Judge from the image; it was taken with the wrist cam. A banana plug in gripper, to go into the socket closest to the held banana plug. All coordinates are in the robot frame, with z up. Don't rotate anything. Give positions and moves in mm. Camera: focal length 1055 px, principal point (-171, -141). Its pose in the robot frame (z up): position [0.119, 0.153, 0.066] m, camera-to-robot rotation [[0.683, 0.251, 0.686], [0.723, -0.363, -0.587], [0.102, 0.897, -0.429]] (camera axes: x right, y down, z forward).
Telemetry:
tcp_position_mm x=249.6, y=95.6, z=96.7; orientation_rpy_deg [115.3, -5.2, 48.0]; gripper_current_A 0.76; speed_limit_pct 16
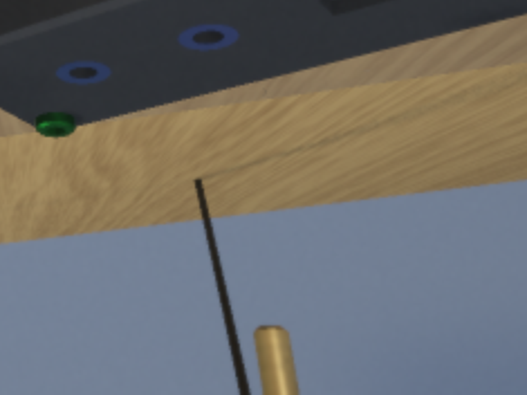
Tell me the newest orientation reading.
[115.3, -5.2, 48.0]
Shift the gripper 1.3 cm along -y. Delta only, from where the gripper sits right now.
x=0.0, y=-13.0, z=0.0
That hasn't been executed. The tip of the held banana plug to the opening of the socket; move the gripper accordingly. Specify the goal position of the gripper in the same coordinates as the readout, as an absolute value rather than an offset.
x=255.5, y=95.0, z=59.9
